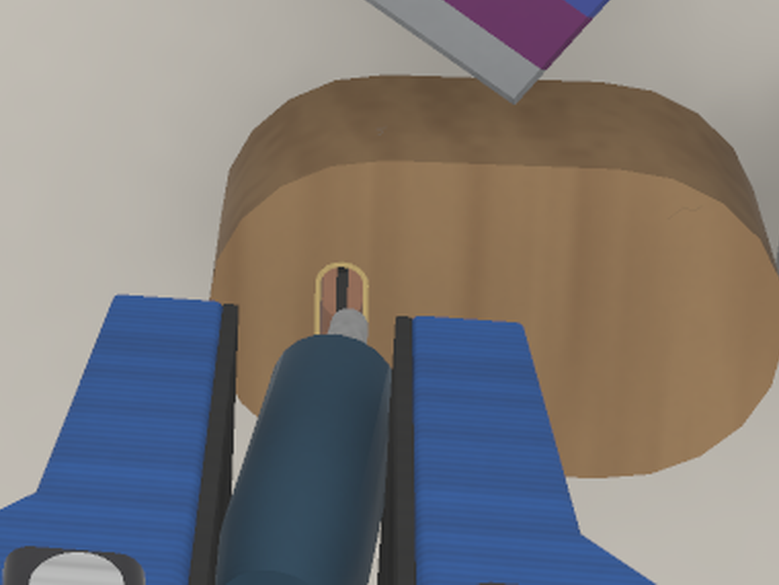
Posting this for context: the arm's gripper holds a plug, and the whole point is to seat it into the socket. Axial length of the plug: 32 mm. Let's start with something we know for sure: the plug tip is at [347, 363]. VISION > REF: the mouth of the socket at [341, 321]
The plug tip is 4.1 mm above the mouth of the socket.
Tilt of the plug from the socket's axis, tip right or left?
right

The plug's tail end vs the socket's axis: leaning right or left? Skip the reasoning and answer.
left

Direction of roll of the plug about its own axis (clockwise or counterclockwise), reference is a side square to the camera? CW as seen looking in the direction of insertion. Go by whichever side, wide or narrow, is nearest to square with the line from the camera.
counterclockwise

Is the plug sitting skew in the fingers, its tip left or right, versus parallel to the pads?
right

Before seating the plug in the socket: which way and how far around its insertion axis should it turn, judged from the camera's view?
counterclockwise 1.9°

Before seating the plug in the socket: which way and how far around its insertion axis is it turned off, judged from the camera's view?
clockwise 1.9°

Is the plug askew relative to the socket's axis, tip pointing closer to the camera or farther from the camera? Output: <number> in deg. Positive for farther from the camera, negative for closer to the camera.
7.3

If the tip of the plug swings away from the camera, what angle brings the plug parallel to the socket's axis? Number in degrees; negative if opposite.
-7.3

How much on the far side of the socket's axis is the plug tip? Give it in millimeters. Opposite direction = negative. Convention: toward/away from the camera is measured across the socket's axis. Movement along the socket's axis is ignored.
1

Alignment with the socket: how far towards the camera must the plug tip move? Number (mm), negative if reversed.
1

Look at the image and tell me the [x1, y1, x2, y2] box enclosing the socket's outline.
[319, 267, 363, 374]

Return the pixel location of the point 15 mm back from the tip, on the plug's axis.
[316, 479]

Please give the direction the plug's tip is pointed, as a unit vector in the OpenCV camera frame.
[0.19, -0.22, 0.96]

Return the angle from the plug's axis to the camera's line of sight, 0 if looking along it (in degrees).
28.2

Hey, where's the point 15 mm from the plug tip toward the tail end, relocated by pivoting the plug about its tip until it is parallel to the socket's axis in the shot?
[342, 509]

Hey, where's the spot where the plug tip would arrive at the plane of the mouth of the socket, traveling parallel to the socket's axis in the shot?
[348, 328]

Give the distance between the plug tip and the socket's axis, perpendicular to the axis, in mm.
1
